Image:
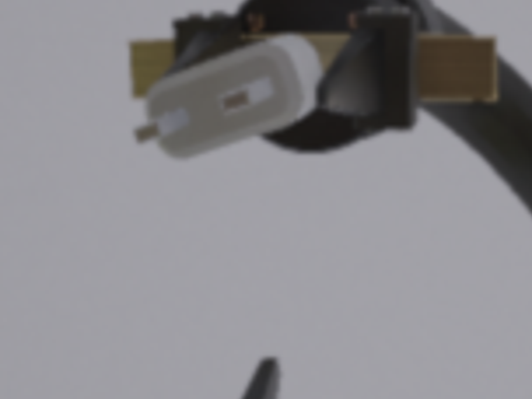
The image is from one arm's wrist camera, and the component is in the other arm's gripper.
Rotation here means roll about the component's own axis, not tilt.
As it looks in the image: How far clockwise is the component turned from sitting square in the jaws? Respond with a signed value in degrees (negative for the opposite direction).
-18

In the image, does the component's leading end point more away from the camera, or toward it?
toward

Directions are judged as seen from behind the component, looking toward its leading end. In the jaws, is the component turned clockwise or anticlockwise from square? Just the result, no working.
clockwise

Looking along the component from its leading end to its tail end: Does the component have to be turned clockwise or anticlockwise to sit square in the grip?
clockwise

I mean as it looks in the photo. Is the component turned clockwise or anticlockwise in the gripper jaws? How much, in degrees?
18 degrees anticlockwise
